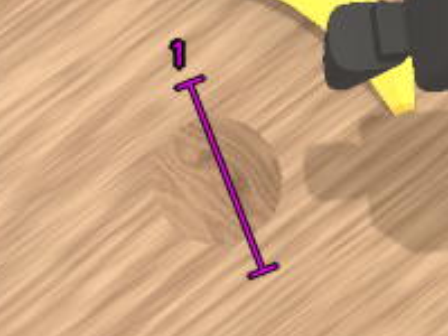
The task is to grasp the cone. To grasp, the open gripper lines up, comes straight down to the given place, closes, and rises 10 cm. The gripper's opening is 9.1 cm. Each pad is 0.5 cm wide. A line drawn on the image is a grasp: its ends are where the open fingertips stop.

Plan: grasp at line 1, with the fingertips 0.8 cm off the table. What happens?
It slips out of the fingers as they lift.
